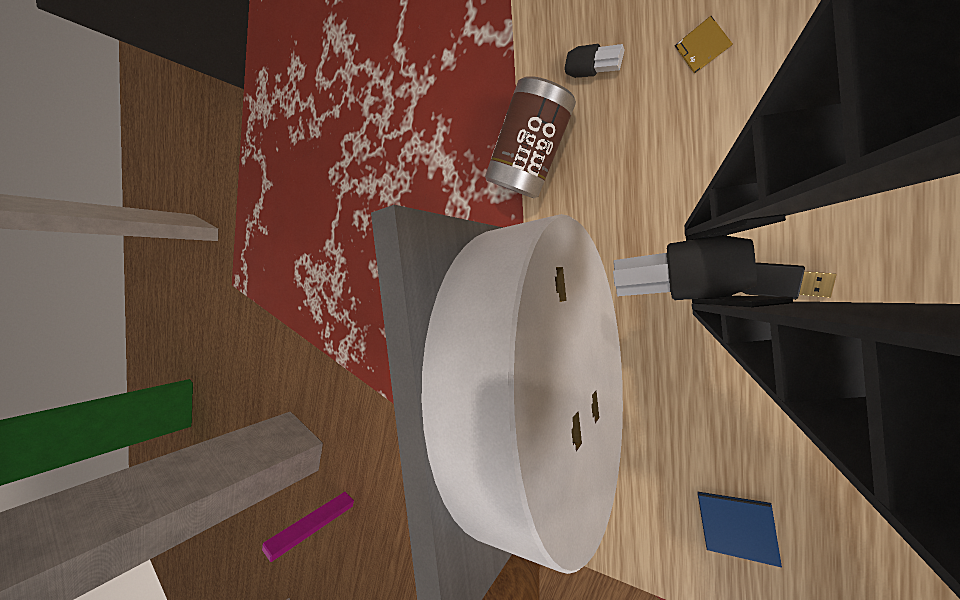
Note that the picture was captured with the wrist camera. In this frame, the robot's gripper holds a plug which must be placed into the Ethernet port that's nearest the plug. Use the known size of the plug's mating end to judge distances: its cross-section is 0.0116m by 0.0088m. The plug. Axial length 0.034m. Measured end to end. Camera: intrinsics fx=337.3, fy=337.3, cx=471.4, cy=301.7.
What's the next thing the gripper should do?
It's lined up and straight, so push it straight in.

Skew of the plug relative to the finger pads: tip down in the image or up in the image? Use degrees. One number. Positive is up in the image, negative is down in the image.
0

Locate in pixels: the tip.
[617, 278]

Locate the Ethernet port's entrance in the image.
[561, 284]

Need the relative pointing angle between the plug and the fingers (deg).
61 degrees

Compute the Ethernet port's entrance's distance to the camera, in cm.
12.5 cm

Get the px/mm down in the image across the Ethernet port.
2.8

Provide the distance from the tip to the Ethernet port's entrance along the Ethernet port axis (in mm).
18.7 mm

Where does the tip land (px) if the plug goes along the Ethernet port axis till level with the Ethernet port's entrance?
[561, 284]

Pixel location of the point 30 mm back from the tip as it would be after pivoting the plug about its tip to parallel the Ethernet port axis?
[732, 264]
